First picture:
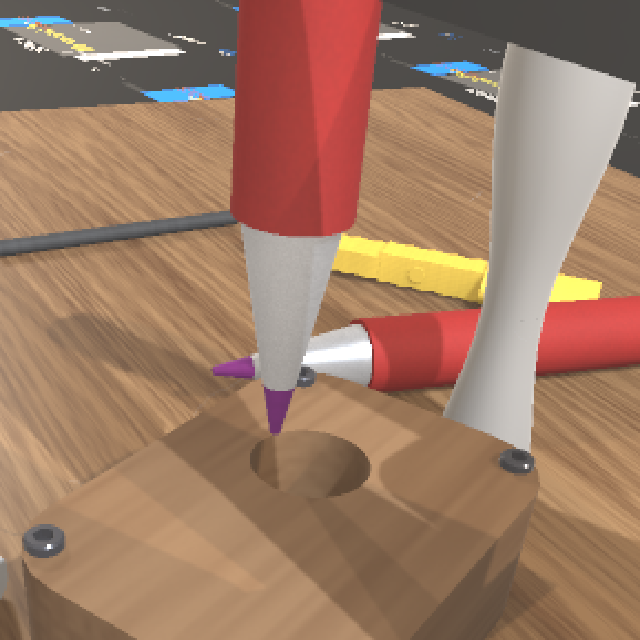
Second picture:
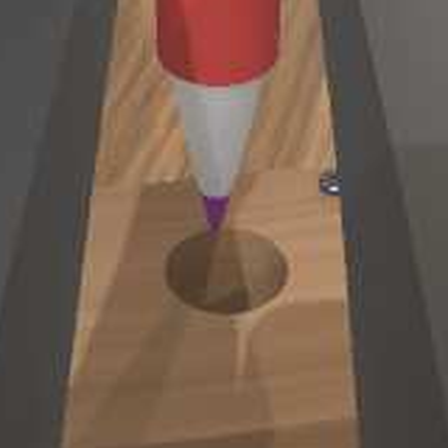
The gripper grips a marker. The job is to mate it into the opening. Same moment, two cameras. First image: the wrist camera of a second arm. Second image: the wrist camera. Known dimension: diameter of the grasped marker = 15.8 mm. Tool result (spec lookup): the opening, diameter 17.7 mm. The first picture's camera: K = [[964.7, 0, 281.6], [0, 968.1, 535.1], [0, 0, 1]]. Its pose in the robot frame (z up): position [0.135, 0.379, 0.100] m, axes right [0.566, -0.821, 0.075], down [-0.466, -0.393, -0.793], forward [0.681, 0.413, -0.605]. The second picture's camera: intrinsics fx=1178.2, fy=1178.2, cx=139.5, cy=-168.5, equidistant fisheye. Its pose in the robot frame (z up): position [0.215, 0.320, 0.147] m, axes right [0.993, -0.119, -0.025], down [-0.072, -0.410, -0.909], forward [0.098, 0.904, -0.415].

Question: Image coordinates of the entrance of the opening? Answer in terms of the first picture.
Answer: x=310, y=462
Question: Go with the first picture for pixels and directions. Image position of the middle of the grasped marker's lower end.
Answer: x=275, y=431
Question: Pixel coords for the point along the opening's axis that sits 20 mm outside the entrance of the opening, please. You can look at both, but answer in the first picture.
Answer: x=324, y=335
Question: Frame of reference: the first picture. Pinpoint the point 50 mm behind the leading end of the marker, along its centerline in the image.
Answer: x=306, y=54
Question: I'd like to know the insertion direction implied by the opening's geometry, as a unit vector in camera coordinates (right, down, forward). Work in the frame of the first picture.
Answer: [-0.08, 0.79, 0.60]
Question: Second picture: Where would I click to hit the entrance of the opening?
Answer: x=226, y=269
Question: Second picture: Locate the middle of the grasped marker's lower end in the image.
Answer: x=215, y=226
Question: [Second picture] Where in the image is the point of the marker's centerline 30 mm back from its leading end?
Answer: x=217, y=61
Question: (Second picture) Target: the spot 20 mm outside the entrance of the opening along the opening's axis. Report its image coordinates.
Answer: x=229, y=165
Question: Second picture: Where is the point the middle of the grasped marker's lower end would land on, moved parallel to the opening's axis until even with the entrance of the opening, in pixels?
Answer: x=214, y=241
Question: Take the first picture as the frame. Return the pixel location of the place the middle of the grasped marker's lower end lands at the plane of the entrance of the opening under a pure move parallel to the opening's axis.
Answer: x=273, y=449
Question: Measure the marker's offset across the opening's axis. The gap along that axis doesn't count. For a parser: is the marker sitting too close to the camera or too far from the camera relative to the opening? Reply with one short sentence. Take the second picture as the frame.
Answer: It is too far from the camera.
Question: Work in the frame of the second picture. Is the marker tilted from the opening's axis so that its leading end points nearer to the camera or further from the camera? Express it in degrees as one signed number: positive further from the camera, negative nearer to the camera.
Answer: 0
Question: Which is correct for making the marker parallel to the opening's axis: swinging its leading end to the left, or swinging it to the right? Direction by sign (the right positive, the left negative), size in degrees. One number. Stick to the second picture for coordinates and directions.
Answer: 0
